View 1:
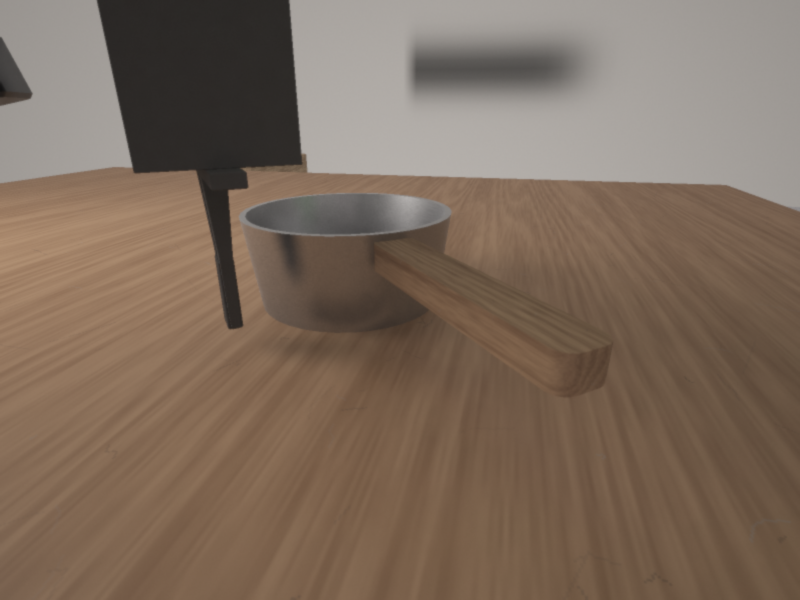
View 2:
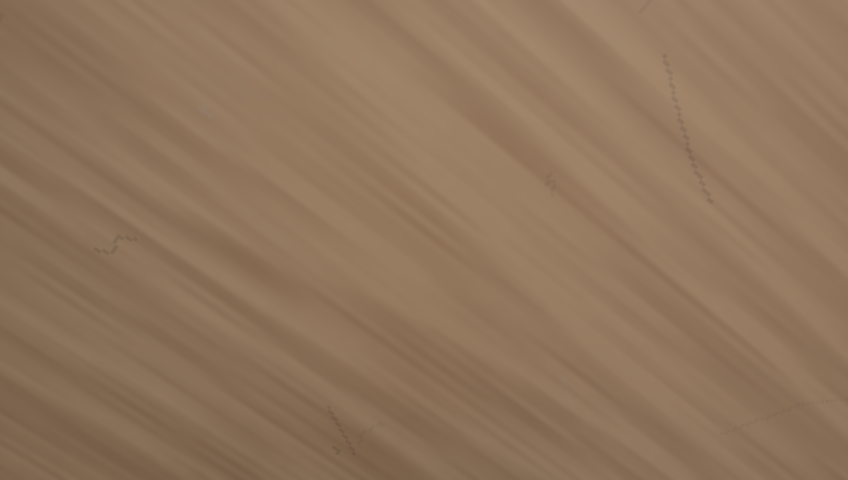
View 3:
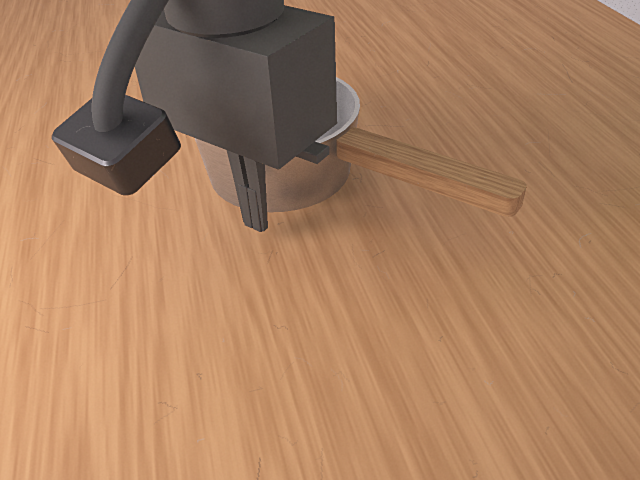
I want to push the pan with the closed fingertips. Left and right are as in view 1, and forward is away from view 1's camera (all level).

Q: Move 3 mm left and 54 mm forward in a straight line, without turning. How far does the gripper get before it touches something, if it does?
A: About 32 mm
